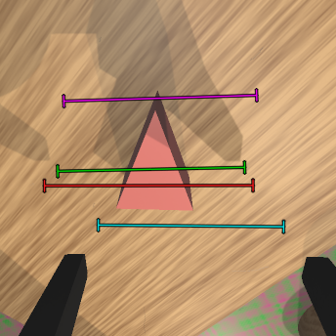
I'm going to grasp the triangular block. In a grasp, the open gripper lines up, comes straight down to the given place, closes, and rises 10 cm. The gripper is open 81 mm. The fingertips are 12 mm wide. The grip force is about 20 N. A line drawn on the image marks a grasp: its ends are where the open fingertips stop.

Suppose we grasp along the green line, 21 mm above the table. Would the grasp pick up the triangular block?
Yes.
